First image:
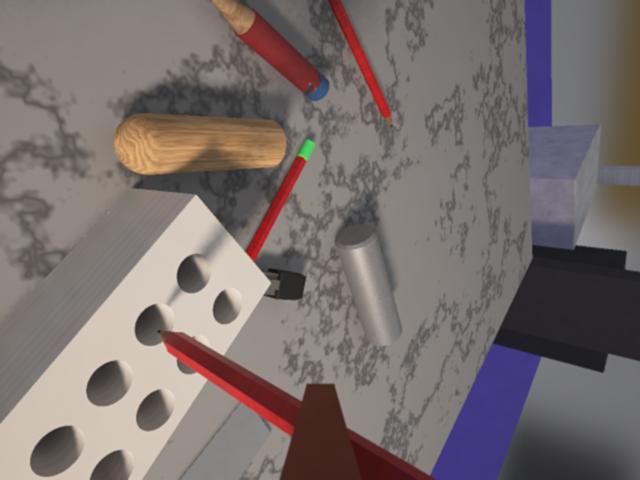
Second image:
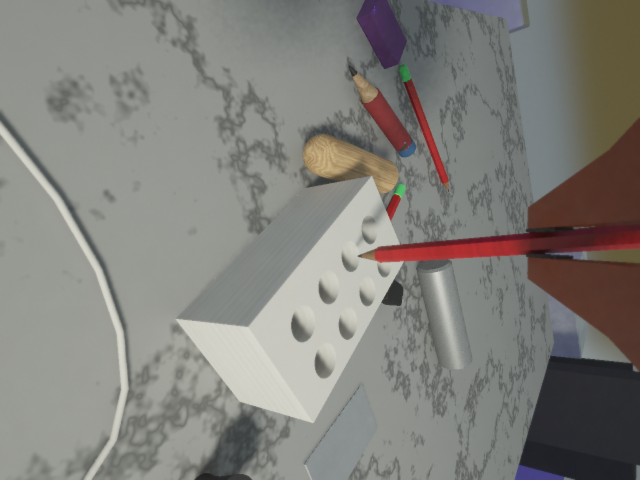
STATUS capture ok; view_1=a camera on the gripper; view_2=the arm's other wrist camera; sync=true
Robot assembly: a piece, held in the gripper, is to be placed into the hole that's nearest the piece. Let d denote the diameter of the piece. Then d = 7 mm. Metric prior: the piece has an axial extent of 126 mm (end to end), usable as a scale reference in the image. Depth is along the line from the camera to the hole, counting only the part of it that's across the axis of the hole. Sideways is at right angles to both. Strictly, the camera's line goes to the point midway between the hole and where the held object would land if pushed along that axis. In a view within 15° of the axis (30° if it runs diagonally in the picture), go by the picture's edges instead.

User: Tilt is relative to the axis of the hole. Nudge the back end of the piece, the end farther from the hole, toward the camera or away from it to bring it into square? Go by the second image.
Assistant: Away from it
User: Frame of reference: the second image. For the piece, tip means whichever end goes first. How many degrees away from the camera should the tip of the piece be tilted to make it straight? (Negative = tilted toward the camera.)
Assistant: -6°
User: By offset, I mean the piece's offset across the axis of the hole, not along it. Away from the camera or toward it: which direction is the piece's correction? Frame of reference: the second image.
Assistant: Away from the camera.
